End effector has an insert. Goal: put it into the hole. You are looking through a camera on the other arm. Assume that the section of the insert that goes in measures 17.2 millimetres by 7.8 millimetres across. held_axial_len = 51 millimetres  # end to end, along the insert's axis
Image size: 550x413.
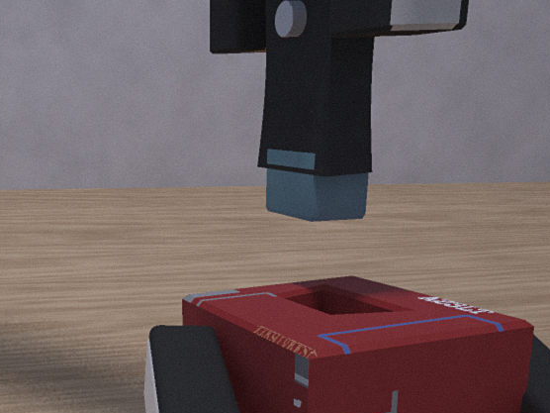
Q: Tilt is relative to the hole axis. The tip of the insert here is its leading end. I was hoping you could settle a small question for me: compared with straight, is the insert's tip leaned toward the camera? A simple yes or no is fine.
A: No
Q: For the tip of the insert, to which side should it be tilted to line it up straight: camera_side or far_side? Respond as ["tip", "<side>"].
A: ["tip", "camera_side"]
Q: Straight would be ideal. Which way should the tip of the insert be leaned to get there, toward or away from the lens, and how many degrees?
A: Toward the lens, 3.4°
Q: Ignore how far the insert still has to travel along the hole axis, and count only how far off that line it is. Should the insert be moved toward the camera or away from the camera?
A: toward the camera
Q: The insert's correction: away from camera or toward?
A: Toward the camera.
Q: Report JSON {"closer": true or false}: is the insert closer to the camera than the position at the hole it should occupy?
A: {"closer": false}
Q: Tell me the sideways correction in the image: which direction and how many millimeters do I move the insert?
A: Right, 4.0 mm
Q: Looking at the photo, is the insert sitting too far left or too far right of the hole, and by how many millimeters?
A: Too far left, 4.0 mm
